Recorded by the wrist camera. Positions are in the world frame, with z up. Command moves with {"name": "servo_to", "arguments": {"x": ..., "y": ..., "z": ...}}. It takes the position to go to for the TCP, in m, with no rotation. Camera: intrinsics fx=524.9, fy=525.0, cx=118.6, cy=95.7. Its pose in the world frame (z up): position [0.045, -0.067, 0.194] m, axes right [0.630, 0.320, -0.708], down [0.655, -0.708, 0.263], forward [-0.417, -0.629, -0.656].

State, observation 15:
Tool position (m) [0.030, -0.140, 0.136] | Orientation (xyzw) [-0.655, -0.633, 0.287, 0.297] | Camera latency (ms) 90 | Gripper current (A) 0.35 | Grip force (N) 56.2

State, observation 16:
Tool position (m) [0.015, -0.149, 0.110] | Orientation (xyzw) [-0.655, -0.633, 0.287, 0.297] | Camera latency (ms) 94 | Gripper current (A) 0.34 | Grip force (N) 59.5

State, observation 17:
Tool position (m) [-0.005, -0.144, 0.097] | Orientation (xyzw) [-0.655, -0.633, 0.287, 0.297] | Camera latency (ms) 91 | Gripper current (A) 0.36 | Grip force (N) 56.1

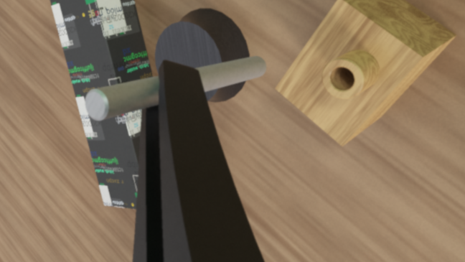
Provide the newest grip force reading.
56.1 N
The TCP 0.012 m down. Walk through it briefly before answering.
Now at [-0.005, -0.144, 0.097]
Move by [0.000, 0.000, -0.012]
x: -0.005 + 0.000 = -0.005
y: -0.144 + 0.000 = -0.144
z: 0.097 - 0.012 = 0.085
Answer: {"name": "servo_to", "arguments": {"x": -0.005, "y": -0.144, "z": 0.085}}
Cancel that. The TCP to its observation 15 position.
{"name": "servo_to", "arguments": {"x": 0.030, "y": -0.140, "z": 0.136}}
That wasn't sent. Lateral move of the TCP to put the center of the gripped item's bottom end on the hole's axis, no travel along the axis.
{"name": "servo_to", "arguments": {"x": 0.016, "y": -0.135, "z": 0.097}}
